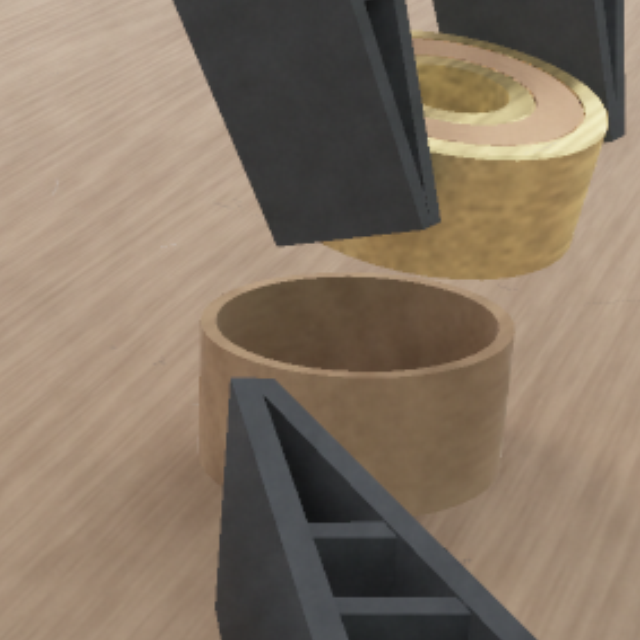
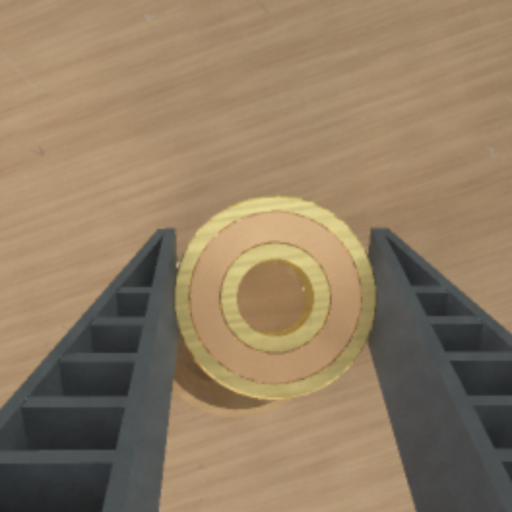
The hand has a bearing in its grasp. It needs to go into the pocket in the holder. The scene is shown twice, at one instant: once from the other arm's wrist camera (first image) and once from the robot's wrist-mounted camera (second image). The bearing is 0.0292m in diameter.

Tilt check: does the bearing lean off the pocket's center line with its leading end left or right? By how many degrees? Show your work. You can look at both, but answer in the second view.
Leading end at (270, 297)
10 mm back along its center line: (274, 297)
If it were straight, that would be at (271, 312)
The difference has a component of 2.5 px right
At about 6.88 px/mm, that's 2.5 / 6.88 = 0.4 mm
Its rear end leans asin(0.4 / 10) = 2° that way, so its leading end points left
=> Left, 2 degrees
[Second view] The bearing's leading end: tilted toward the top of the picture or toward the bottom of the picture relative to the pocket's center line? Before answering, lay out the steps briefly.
Leading end at (270, 297)
10 mm back along its center line: (274, 297)
If it were straight, that would be at (271, 312)
The difference has a component of 14.0 px toward the top of the picture
At about 6.7 px/mm, that's 14.0 / 6.7 = 2.1 mm
Its rear end leans asin(2.1 / 10) = 12° that way, so its leading end points toward the bottom of the picture
=> Down
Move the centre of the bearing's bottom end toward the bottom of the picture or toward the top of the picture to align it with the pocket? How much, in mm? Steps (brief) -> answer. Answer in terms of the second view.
Leading end at (270, 297), pocket at (236, 334)
Gap along the axis ≈ 15.7 mm
Pushed straight in, it lands at (269, 279)
Its miss has a component of 55.5 px toward the top of the picture
Scale that way ≈ 5.34 px/mm
Offset = 55.5 / 5.34 = 10.4 mm
=> Down, 10.4 mm
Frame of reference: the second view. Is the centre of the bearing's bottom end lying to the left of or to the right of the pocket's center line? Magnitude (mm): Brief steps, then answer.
Leading end at (270, 297), pocket at (236, 334)
Gap along the axis ≈ 15.7 mm
Pushed straight in, it lands at (269, 279)
Its miss has a component of 32.1 px right
Scale that way ≈ 5.48 px/mm
Offset = 32.1 / 5.48 = 5.9 mm
=> Right, 5.9 mm
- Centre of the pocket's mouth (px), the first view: (355, 320)
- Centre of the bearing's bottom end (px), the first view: (419, 205)
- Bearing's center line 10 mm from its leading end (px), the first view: (444, 107)
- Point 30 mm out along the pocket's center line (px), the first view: (374, 30)
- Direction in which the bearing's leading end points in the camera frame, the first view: [-0.09, 0.78, 0.62]
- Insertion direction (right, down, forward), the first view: [0.03, 0.88, 0.47]
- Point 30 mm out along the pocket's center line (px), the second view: (230, 389)
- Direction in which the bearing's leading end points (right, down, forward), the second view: [-0.01, -0.02, 1.00]
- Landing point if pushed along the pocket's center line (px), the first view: (407, 358)
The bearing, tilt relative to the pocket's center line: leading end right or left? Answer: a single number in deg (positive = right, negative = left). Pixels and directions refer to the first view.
-9
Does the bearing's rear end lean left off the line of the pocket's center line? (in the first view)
No
